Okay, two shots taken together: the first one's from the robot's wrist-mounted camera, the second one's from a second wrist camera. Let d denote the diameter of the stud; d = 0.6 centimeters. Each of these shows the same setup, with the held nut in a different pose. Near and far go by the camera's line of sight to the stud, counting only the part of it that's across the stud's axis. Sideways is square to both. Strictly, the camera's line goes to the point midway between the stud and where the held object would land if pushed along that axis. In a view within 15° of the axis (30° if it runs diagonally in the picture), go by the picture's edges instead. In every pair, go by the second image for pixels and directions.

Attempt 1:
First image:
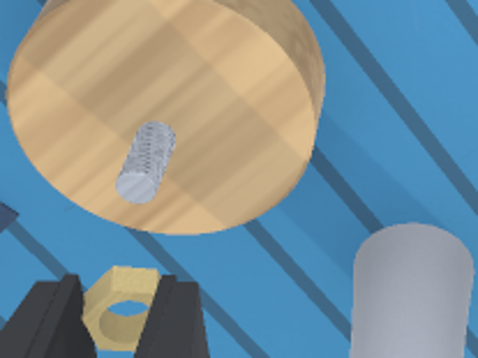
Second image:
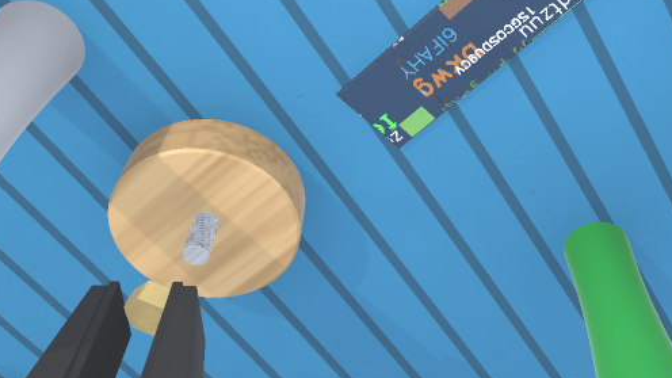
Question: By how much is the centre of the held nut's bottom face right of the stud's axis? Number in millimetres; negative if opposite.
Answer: -4.1
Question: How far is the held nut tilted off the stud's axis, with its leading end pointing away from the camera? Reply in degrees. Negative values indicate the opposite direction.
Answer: -8
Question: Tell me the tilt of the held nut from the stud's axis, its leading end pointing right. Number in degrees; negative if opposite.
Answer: 12
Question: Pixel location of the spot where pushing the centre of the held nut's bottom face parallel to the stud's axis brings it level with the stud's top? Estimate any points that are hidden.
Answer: (179,243)
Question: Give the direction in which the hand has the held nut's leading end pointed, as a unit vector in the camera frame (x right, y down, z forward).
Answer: [0.24, -0.53, 0.81]

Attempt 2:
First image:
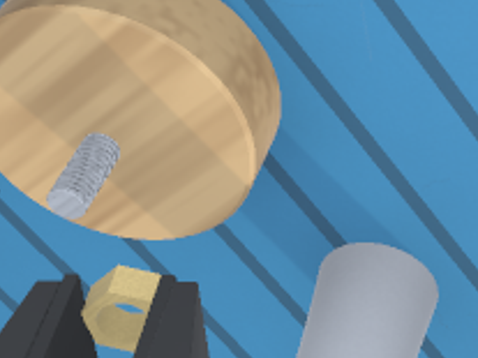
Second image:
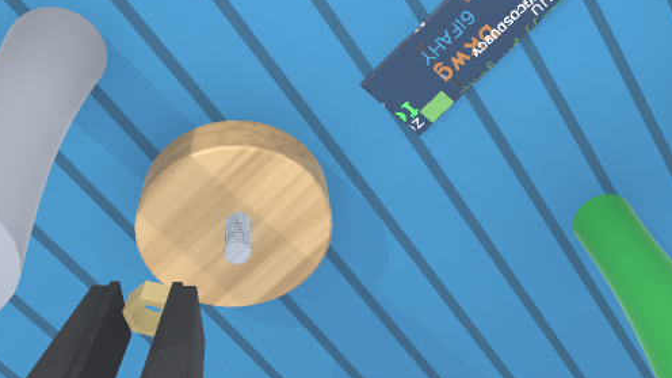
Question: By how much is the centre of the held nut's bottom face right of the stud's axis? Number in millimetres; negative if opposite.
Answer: -15.7
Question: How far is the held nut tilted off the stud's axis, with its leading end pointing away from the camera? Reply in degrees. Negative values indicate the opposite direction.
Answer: -6
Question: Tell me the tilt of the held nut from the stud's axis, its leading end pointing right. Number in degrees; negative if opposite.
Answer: 8
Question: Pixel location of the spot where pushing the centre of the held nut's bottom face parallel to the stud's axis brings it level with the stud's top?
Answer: (163,259)
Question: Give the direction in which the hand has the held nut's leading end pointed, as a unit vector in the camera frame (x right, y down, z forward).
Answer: [0.01, -0.50, 0.86]

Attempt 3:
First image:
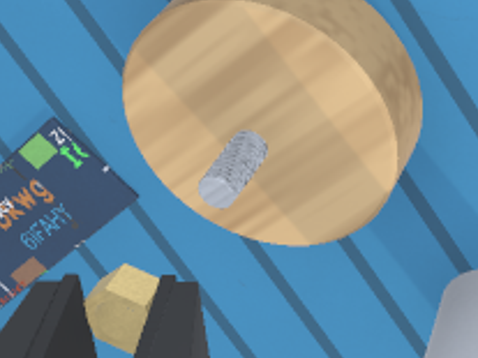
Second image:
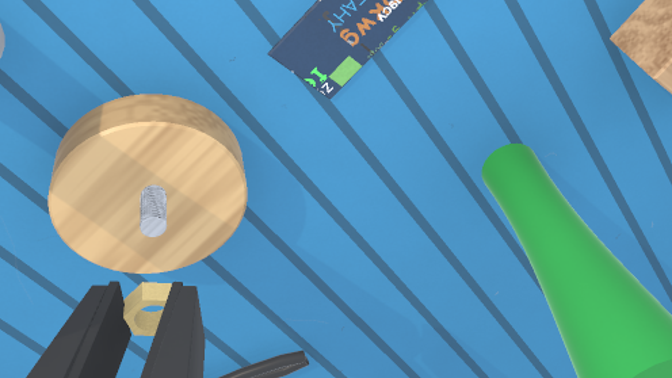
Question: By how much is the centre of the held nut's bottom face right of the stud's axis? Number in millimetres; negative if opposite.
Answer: 0.0
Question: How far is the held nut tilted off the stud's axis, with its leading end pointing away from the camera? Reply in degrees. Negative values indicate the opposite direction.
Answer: 0
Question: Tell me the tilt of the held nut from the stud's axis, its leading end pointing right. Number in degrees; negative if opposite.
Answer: 0
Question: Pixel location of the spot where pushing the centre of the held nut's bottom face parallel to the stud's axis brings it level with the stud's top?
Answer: (153,228)
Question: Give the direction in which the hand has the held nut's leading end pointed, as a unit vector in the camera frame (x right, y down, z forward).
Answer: [-0.24, -0.51, 0.83]
